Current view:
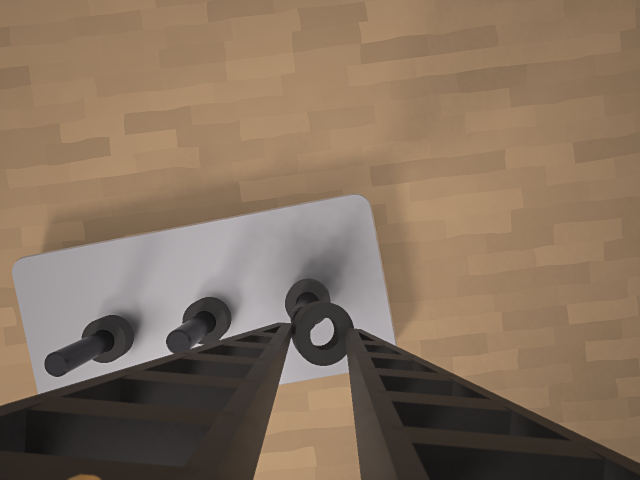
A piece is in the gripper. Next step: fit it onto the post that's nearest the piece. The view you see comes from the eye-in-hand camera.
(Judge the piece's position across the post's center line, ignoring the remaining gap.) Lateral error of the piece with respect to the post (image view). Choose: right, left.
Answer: Right
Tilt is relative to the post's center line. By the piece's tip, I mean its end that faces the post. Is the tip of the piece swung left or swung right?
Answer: It's swung left.
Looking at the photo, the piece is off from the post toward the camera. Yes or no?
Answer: No
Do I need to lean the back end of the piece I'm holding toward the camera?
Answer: No.
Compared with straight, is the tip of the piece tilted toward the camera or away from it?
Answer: The tip is tilted 10° away from the camera.
